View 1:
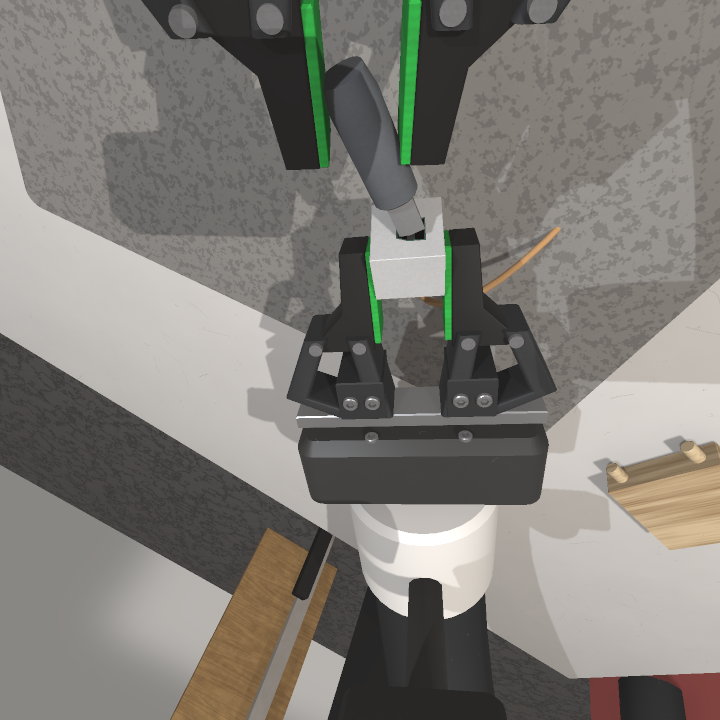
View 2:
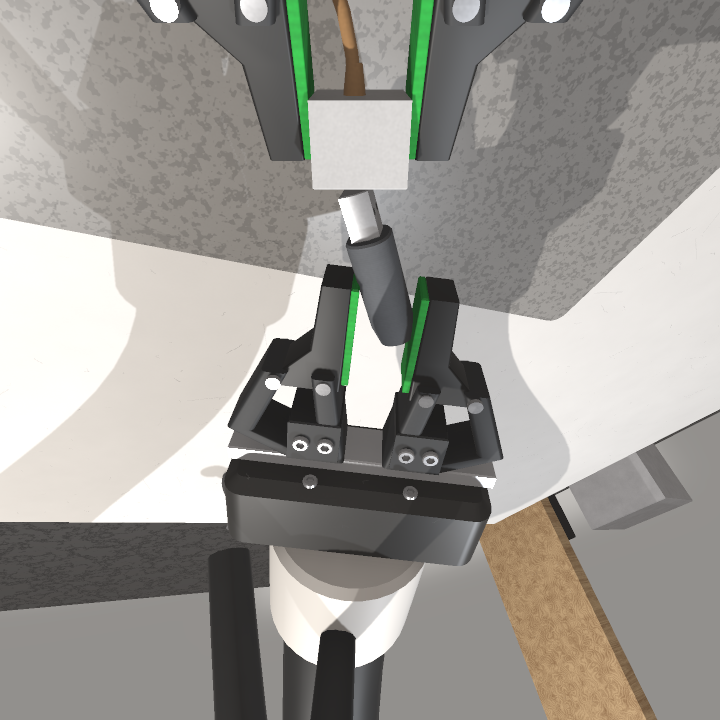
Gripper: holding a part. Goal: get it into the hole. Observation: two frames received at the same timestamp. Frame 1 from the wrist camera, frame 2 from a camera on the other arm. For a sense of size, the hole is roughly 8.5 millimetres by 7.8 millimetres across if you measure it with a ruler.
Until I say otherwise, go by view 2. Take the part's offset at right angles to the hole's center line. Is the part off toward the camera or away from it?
toward

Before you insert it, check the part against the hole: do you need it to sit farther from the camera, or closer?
Farther

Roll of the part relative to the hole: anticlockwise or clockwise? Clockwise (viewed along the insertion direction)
anticlockwise

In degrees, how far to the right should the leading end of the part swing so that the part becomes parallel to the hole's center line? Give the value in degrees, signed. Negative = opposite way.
16

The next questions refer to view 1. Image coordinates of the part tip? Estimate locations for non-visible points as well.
(410, 225)

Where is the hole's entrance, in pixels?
(410, 229)

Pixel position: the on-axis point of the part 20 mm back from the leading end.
(384, 168)

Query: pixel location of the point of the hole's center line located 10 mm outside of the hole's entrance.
(408, 201)

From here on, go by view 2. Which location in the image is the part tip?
(355, 189)

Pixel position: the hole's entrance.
(355, 177)

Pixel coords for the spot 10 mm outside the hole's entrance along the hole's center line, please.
(355, 217)

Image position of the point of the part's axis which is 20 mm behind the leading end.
(376, 262)

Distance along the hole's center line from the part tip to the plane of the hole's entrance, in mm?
3 mm

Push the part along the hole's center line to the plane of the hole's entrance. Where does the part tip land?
(355, 178)

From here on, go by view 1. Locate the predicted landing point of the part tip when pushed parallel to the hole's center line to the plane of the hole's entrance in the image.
(410, 232)

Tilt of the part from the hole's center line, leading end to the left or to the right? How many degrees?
right, 16°

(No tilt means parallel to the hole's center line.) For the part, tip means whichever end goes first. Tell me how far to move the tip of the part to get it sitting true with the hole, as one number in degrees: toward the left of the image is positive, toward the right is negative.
16°

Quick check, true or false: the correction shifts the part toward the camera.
False

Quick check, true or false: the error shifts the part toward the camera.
True
